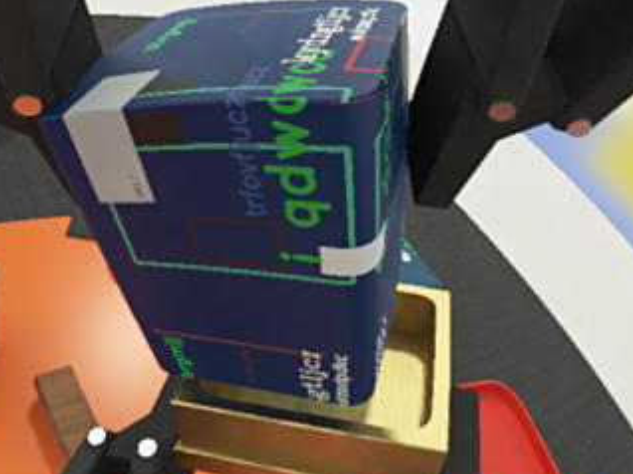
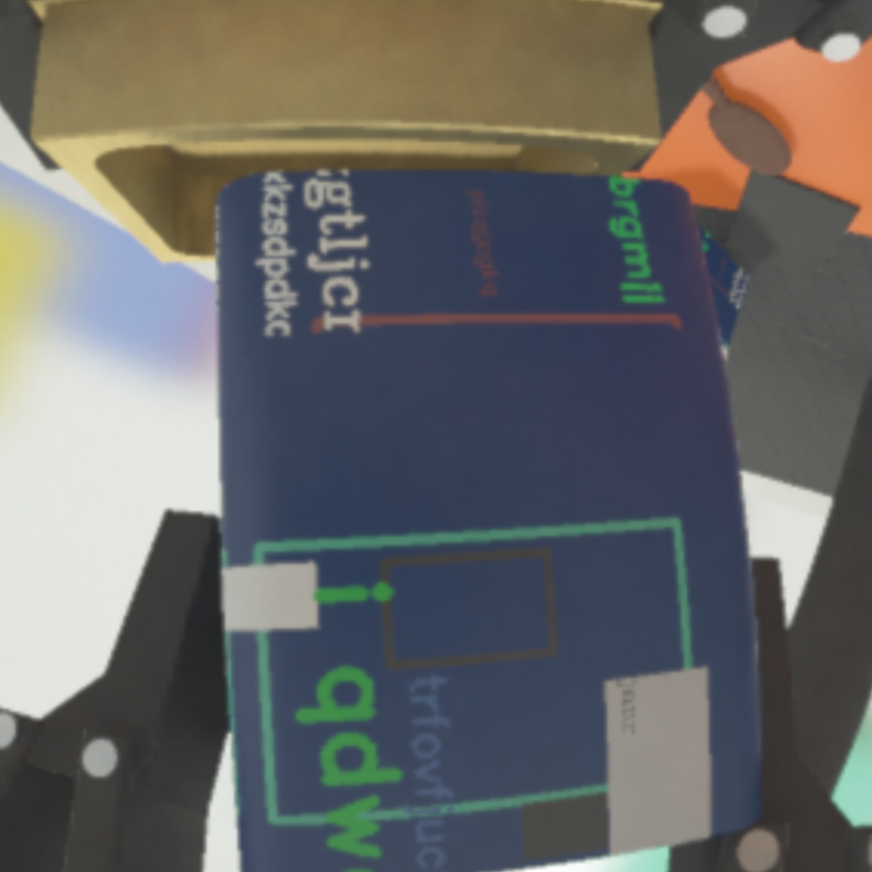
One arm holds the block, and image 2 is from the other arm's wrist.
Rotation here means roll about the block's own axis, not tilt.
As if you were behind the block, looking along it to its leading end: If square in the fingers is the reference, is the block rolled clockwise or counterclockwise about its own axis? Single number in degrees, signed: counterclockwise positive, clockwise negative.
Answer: -18
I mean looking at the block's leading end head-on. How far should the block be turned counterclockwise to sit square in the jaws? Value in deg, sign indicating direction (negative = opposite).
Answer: -18
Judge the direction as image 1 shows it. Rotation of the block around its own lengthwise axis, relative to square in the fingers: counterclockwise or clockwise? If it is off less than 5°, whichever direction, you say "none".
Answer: clockwise
